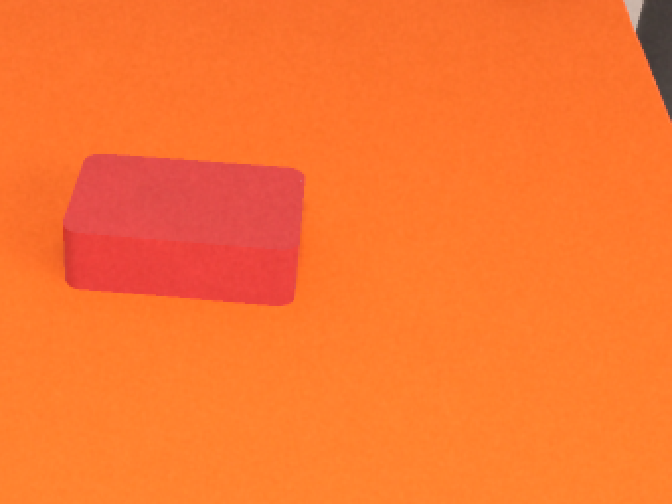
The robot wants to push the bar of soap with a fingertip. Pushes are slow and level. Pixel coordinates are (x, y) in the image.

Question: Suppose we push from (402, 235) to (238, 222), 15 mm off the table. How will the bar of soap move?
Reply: It slides along with almost no turn.

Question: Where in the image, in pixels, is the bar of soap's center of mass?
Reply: (186, 227)

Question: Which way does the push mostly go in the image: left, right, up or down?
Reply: left
